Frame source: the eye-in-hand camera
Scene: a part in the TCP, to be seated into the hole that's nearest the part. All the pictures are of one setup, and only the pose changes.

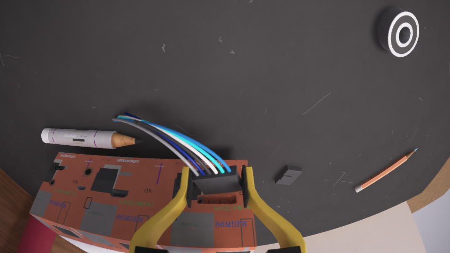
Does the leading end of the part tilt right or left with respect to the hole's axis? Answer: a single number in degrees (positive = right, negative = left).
19
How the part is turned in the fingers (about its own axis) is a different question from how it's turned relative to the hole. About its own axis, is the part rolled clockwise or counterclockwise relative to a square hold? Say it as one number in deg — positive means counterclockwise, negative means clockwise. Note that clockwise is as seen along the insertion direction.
-4
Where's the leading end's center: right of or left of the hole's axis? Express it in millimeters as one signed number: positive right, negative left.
4.4
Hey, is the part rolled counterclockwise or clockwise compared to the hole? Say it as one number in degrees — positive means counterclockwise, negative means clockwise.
-4
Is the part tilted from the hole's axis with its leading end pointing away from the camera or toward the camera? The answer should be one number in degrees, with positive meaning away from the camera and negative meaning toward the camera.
0
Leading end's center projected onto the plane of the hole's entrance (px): [222, 197]

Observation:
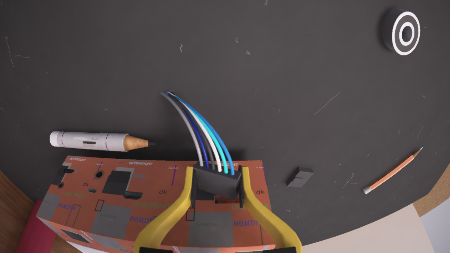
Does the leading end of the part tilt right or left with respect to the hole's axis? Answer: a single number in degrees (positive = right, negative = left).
2
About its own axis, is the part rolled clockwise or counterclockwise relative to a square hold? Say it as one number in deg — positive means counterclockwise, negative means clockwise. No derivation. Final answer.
-25
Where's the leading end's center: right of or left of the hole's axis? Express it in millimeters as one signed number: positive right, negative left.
-11.4
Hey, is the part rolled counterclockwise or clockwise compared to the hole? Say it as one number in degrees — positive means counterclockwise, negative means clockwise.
-24
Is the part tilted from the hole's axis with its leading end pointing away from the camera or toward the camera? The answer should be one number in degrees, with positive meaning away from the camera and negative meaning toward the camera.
-7
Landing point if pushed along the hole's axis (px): [218, 200]

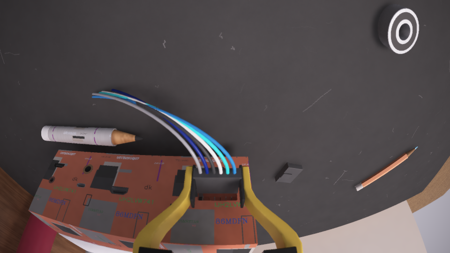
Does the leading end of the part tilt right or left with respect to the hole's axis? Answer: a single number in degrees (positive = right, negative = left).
0
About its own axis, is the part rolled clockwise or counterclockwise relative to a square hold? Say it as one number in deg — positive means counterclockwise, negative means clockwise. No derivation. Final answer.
0
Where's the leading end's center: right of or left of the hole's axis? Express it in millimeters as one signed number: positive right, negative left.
0.0
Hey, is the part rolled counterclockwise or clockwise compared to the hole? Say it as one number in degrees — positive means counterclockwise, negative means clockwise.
0
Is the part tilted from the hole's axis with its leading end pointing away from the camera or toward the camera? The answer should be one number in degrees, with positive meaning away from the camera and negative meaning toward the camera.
0
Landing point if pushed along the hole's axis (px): [217, 196]

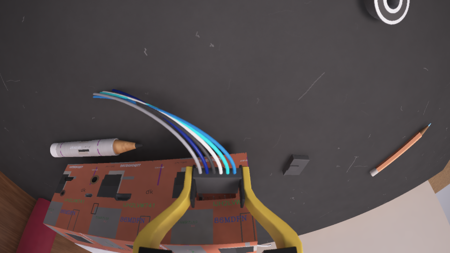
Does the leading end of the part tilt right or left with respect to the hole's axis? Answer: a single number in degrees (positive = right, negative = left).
-8
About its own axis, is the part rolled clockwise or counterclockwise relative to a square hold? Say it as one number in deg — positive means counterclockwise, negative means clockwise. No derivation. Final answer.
0
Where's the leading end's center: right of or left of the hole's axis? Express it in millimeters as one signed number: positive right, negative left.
2.2
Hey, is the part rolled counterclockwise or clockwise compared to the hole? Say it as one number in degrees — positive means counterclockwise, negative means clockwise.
-1
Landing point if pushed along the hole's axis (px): [219, 195]

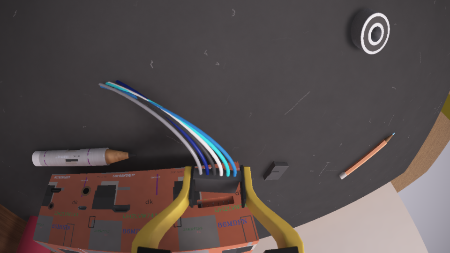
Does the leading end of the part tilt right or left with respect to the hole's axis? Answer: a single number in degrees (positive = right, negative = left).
-4
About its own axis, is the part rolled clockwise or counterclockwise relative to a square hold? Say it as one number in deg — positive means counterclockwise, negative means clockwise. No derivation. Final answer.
-1
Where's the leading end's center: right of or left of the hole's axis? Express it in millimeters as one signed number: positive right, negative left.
0.0
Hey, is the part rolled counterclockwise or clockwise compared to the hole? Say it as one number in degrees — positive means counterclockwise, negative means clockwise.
-10
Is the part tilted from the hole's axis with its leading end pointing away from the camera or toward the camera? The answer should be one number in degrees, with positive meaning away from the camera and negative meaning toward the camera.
6
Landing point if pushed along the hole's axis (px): [215, 202]

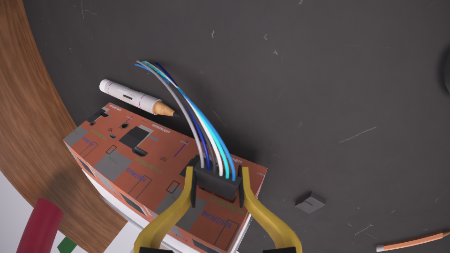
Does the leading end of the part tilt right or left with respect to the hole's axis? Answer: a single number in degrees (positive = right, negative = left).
-3
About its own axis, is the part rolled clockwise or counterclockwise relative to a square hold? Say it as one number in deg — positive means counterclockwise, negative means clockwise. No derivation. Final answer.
-25
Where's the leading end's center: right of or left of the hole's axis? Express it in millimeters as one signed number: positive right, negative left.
-1.2
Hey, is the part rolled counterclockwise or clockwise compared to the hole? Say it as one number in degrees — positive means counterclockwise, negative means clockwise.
3
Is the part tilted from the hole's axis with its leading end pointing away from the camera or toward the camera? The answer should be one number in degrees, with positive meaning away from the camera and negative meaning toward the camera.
1
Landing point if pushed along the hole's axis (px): [215, 194]

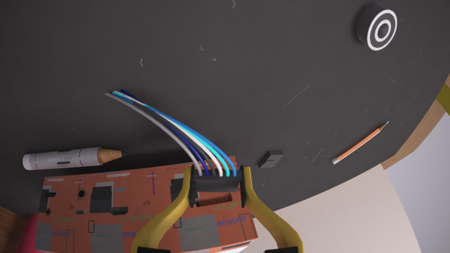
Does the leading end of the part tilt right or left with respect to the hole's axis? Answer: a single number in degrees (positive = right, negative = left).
0
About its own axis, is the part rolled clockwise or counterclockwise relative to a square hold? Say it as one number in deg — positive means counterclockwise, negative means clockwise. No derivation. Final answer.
0
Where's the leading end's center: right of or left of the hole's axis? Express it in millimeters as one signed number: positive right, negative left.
1.6
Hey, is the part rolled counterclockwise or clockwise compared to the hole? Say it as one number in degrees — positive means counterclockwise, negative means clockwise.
-12
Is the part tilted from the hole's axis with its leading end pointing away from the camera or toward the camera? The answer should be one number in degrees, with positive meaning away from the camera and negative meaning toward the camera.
0
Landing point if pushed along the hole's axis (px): [216, 198]
